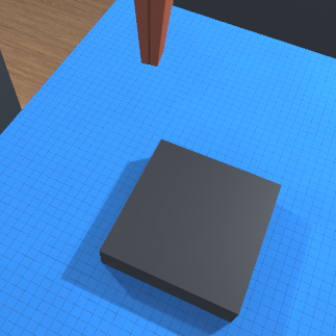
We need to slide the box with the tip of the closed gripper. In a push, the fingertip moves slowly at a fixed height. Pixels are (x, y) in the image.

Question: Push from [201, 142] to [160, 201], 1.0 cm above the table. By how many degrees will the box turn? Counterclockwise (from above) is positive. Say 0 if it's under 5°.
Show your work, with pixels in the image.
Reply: In the image, it goes mostly down.
The center of mass is at [193, 223].
The push's line passes left of the center of mass.
Pushing down, left of the center of mass, turns it counterclockwise.
Answer: 28
